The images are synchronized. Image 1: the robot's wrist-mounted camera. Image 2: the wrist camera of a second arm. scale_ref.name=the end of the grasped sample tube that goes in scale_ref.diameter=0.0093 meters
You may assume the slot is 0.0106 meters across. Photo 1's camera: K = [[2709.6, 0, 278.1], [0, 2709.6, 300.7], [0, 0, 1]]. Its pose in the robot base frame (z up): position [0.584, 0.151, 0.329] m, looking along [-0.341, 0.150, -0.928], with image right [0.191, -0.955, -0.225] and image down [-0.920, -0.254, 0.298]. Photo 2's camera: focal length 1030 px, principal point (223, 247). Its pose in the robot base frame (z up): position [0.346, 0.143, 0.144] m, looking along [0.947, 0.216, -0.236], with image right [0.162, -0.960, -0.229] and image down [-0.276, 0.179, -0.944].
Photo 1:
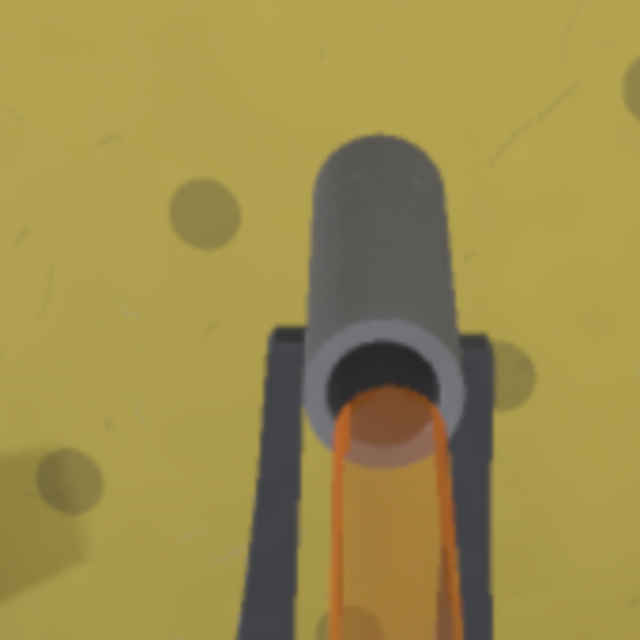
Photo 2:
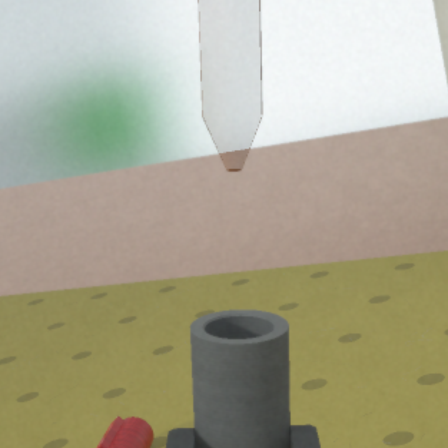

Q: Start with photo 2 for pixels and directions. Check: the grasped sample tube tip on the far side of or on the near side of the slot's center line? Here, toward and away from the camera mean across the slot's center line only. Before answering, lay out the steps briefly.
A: Photo 2: tip at (234, 170), slot at (239, 326)
Photo 1: tip at (389, 400), slot at (383, 394)
Let g be the gap along the axis, d the offset away from photo 2's camera, and s the offset to the right in photo 2
s ≈ -0.1 mm
In photo 2 it looks 24.0 mm out along the axis: 0.94 g + 0.35 d = 24.0
In photo 1 it looks 0.5 mm out along the axis: 0.38 g - 0.92 d + 0.06 s = 0.5
Solving: g = 22.3 mm, d = 8.7 mm
Final answer: Far side
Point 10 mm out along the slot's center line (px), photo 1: (384, 436)
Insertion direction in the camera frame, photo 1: [0.03, -0.34, 0.94]
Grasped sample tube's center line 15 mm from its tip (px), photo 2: (231, 72)
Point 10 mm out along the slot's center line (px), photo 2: (237, 263)
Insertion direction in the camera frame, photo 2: [0.03, 0.96, 0.27]
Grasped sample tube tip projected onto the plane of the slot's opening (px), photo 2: (238, 307)
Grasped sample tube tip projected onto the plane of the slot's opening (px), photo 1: (386, 308)
